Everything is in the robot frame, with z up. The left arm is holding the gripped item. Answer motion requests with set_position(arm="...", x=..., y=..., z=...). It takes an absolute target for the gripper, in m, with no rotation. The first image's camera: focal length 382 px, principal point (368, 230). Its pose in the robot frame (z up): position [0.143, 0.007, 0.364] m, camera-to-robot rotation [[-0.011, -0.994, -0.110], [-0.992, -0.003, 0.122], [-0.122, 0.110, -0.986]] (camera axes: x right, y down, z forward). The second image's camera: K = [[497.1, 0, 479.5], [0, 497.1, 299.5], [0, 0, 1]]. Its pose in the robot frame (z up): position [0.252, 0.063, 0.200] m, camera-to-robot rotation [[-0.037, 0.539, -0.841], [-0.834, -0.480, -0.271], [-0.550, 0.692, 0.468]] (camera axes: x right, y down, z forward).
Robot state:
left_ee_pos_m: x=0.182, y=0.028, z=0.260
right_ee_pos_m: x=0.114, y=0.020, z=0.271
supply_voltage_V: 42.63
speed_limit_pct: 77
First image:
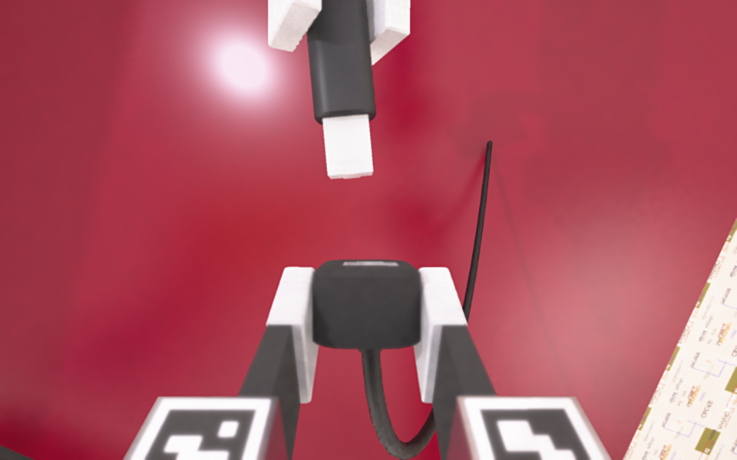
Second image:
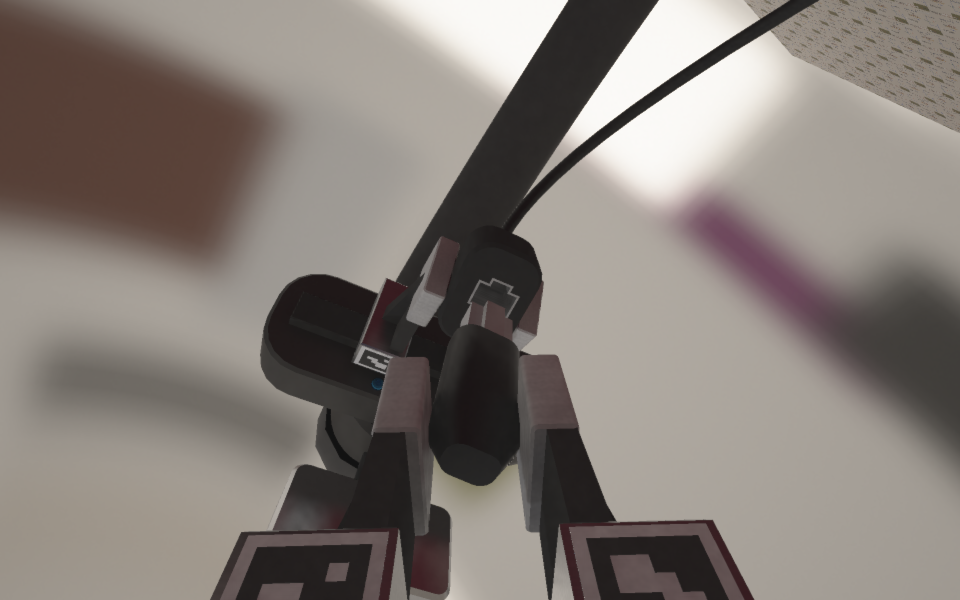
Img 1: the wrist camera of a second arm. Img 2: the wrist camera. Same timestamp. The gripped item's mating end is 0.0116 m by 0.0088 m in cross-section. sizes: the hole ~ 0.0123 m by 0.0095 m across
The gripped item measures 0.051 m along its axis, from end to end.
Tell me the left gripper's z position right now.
0.260 m
